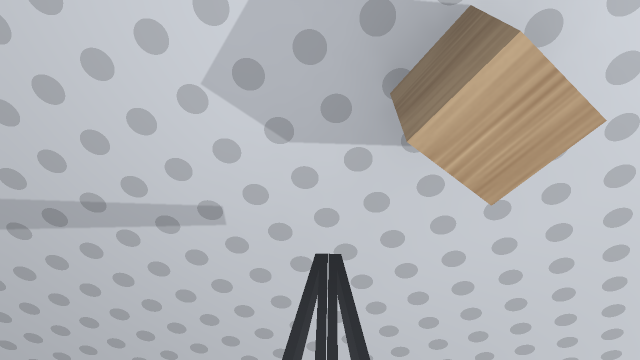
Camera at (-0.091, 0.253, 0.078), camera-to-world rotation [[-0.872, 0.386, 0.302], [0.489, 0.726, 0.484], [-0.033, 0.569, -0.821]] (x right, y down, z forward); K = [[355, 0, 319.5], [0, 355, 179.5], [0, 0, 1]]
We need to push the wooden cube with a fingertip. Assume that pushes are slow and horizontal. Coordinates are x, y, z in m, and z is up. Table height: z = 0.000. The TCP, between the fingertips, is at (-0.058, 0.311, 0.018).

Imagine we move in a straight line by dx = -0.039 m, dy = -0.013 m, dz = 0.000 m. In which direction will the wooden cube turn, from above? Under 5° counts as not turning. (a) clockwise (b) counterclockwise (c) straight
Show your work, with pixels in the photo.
The push goes from (328, 263) to (470, 161).
In the photo, it goes mostly right.
The center of mass is at (480, 104). Projected to the push's height, it's at (492, 118).
The push's line passes below the center of mass.
Pushing right, below the center of mass, turns it counterclockwise.
Answer: b

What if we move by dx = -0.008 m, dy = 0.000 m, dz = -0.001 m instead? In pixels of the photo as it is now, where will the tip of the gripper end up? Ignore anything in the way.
(356, 249)

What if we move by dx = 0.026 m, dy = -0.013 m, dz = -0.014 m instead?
(225, 225)

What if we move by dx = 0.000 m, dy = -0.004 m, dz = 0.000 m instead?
(321, 254)

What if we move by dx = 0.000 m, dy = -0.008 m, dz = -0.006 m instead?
(312, 224)

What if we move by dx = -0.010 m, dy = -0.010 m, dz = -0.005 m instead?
(345, 207)
